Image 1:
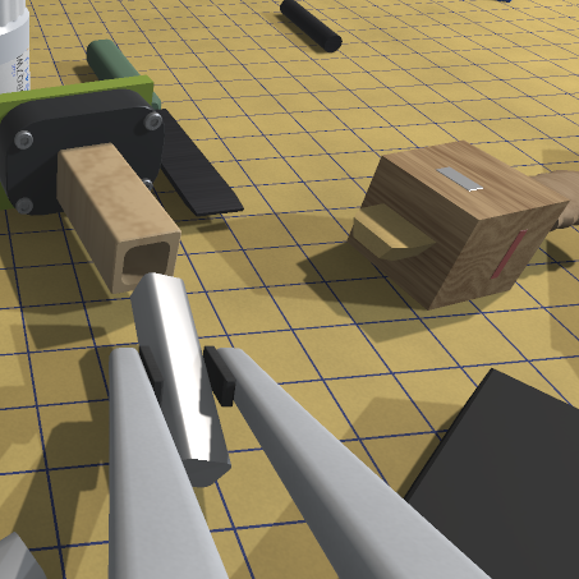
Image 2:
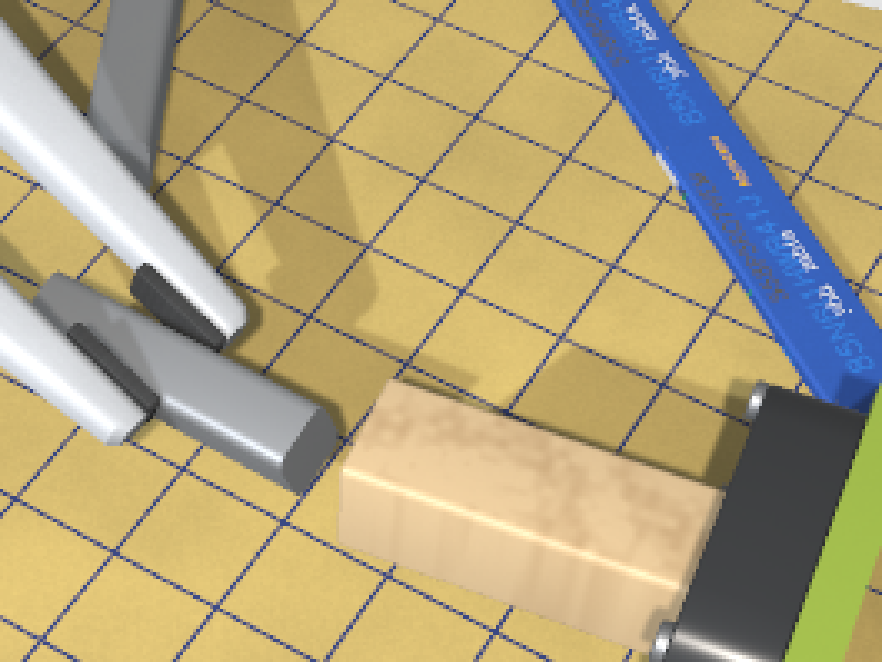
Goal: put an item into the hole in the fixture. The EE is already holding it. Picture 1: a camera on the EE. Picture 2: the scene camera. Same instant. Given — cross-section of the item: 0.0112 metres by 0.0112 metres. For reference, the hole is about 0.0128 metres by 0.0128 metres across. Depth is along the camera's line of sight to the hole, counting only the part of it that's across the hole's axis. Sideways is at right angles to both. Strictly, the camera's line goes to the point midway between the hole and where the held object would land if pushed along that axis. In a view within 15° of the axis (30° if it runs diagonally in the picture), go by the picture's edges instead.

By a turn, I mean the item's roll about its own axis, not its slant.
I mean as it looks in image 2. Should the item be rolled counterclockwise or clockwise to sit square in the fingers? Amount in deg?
clockwise, 18°
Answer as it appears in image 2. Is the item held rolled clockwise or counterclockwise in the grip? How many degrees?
counterclockwise, 18°
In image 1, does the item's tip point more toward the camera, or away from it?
away
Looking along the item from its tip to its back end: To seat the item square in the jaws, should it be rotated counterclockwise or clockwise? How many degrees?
clockwise, 18°
